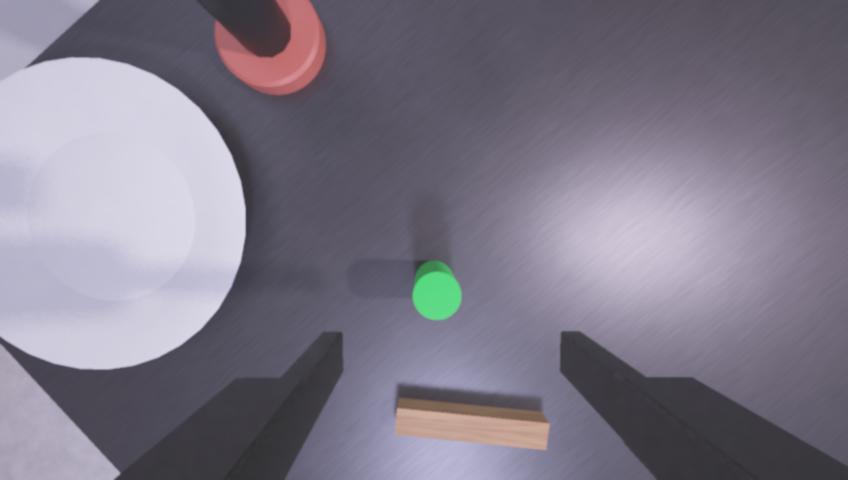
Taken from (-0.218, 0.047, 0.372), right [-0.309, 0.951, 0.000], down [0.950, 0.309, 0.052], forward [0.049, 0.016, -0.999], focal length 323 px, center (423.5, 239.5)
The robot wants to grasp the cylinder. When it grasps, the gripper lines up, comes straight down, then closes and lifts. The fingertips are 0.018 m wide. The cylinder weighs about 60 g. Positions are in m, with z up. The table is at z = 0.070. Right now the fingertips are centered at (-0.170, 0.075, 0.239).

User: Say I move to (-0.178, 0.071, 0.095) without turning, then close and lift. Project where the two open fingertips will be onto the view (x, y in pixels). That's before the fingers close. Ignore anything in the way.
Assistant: (383, 276) and (489, 276)

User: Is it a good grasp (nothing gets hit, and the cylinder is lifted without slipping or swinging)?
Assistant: Yes.

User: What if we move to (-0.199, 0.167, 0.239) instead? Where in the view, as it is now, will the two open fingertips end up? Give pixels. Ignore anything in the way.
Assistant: (574, 355) and (790, 355)

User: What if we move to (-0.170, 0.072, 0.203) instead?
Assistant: (354, 323) and (525, 323)
